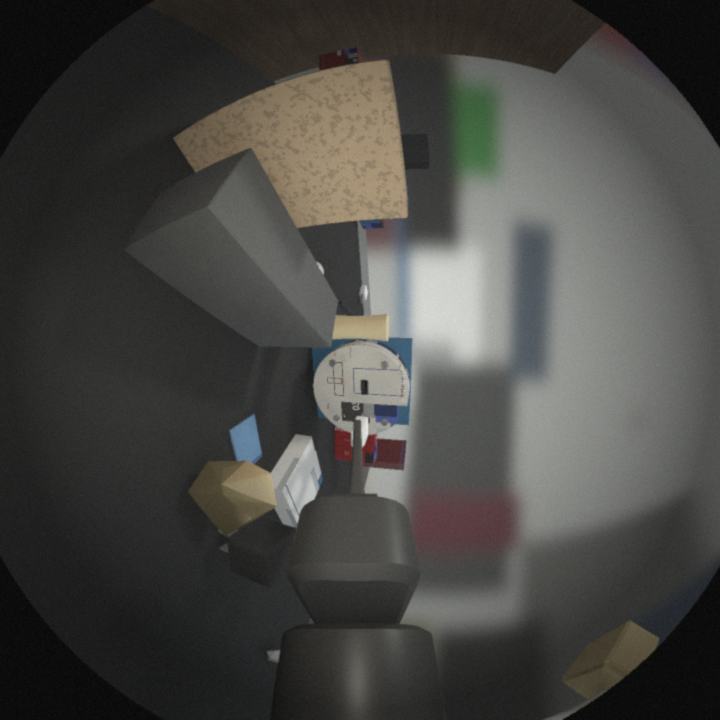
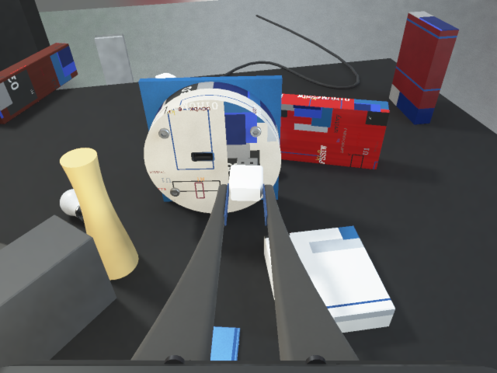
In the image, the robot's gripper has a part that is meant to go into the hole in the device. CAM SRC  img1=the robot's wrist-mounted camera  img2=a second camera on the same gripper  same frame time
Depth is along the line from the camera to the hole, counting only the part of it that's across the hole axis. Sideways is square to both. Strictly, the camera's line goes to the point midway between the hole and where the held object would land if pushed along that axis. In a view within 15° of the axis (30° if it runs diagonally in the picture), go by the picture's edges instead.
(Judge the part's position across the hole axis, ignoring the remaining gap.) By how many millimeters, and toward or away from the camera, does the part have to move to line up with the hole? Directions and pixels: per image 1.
24.8 mm toward the camera.

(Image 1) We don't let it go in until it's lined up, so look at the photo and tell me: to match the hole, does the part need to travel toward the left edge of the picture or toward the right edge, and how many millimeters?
Toward the left edge, 11.8 mm

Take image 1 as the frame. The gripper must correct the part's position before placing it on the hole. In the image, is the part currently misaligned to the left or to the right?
To the right

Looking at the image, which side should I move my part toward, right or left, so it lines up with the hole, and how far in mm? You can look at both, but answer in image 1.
Left, 11.8 mm
